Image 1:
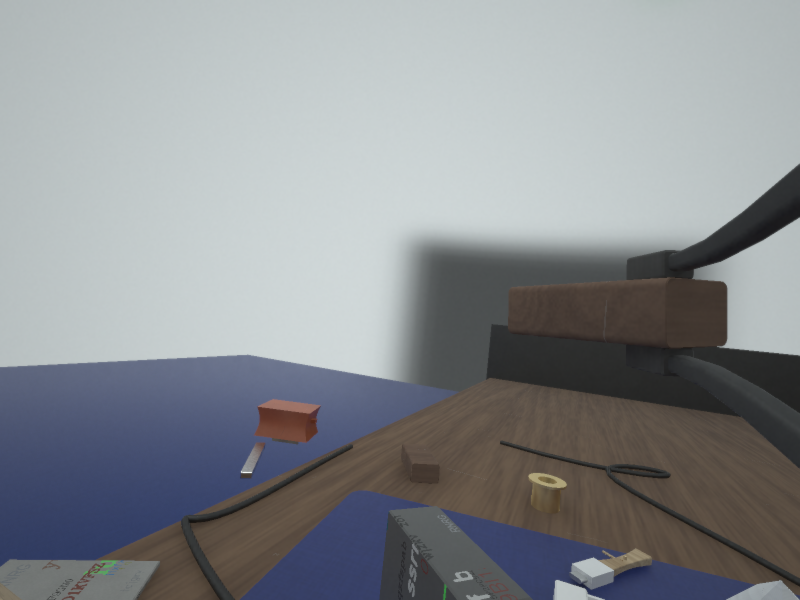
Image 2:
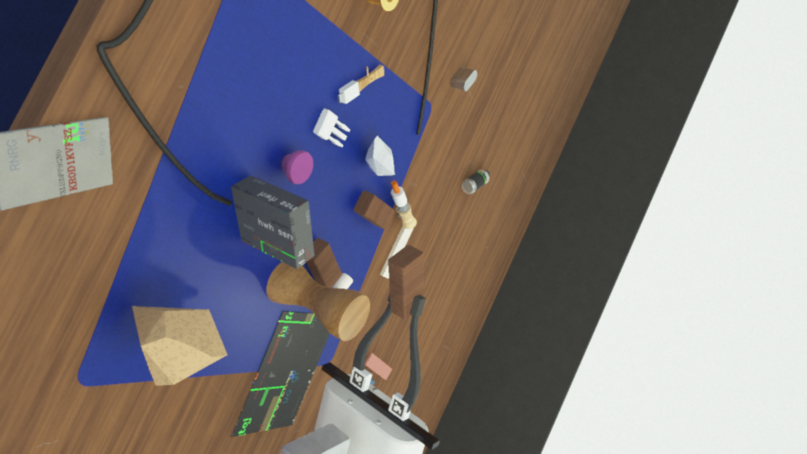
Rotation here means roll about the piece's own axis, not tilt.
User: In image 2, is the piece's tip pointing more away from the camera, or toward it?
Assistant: toward
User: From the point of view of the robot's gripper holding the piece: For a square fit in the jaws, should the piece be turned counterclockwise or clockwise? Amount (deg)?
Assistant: 0.0 degrees
